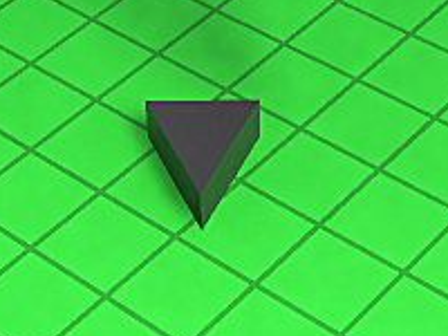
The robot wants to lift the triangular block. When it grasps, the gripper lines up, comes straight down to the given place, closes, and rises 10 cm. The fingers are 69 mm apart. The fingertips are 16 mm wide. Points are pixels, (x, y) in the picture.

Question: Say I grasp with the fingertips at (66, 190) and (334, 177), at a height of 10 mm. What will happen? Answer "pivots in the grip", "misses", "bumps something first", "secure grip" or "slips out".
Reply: secure grip
